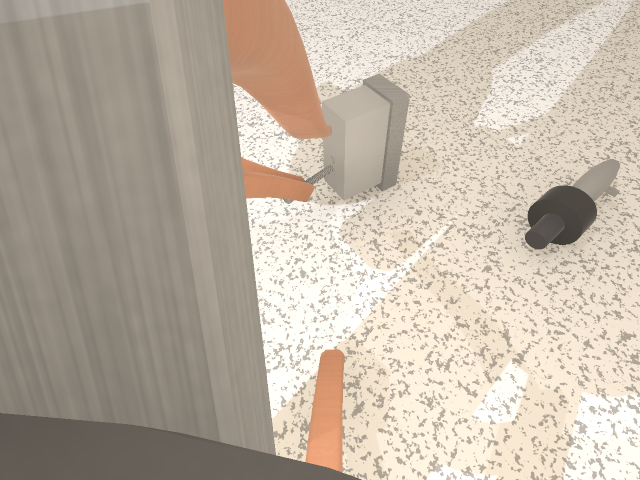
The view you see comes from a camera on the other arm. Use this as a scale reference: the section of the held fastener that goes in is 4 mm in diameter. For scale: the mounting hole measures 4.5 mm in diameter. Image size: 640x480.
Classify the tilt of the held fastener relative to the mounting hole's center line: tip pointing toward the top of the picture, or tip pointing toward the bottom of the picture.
up
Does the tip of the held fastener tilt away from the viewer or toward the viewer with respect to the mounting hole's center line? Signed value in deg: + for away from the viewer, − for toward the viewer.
6.7
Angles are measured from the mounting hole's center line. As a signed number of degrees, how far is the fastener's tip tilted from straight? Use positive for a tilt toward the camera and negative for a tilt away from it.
-6.7°
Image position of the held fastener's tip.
(331, 167)
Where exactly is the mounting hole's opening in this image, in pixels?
(332, 160)
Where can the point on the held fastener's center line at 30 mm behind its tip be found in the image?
(286, 198)
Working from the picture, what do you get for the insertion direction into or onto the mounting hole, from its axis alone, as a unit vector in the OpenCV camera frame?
[0.85, -0.43, 0.31]
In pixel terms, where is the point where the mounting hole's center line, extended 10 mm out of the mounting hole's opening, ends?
(315, 167)
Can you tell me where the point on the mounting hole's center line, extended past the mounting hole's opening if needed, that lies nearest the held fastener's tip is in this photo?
(331, 160)
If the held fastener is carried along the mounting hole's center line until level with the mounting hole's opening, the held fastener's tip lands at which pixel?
(333, 166)
